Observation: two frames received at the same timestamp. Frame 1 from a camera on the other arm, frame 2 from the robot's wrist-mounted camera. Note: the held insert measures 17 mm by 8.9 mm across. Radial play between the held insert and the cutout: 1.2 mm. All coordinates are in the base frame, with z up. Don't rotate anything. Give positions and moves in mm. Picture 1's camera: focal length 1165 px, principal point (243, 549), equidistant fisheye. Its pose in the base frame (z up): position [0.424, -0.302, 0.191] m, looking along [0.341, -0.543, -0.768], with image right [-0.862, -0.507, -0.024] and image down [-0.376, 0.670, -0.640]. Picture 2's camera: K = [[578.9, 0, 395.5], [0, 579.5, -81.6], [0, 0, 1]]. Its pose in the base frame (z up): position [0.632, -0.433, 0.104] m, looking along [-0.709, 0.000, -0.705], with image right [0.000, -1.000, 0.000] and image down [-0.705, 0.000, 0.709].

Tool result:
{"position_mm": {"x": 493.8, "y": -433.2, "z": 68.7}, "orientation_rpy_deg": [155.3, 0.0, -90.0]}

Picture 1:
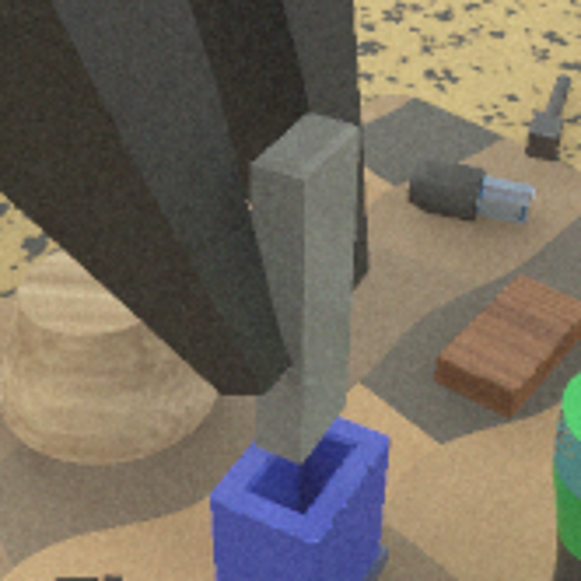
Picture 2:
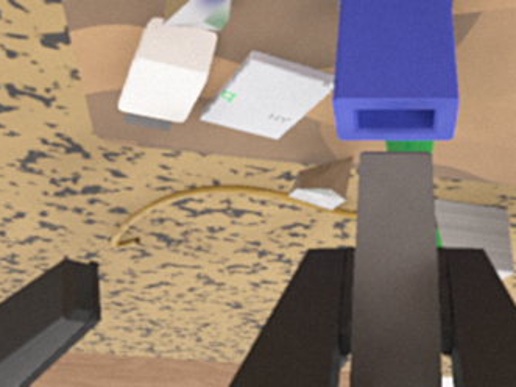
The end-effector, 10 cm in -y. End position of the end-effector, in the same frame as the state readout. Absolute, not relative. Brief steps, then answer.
Now at {"x": 493.8, "y": -433.2, "z": 68.7}
Move by {"x": 0.0, "y": -100.0, "z": 0.0}
x: 493.8 + 0.0 = 493.8
y: -433.2 - 100.0 = -533.2
z: 68.7 + 0.0 = 68.7
Answer: {"x": 493.8, "y": -533.2, "z": 68.7}
